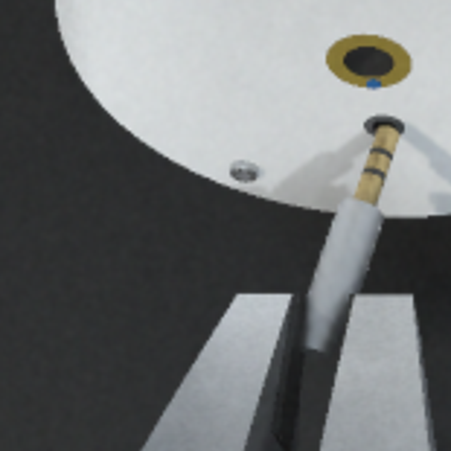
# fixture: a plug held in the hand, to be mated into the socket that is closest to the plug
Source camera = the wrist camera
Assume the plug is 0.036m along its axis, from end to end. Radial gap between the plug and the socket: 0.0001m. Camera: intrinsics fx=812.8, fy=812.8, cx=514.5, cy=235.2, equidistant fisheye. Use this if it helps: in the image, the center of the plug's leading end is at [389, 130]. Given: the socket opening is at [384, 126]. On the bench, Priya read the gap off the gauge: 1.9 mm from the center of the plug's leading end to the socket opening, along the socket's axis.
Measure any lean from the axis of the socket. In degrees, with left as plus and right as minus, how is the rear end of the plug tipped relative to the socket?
+12°
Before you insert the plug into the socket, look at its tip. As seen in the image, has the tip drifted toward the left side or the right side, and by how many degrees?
The right side, 12 degrees
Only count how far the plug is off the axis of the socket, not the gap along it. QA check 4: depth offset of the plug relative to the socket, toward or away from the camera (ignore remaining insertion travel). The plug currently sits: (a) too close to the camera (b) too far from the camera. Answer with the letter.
a
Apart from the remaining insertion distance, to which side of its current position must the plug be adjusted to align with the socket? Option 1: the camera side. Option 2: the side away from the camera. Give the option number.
2
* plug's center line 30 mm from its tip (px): [327, 315]
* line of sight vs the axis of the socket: 56°
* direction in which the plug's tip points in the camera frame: [0.21, -0.87, 0.45]
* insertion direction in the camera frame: [0.00, -0.90, 0.44]
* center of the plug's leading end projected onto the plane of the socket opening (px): [390, 120]
